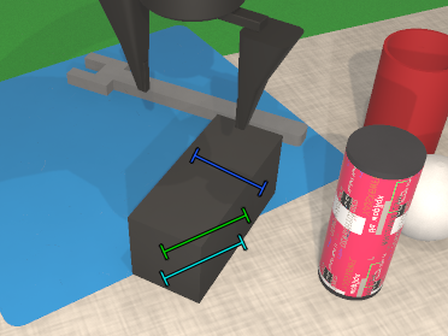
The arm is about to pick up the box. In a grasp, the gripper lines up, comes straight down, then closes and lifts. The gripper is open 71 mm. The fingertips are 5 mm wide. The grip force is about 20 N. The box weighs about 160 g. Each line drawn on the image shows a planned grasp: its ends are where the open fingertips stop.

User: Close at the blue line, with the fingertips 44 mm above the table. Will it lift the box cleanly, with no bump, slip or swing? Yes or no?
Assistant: Yes
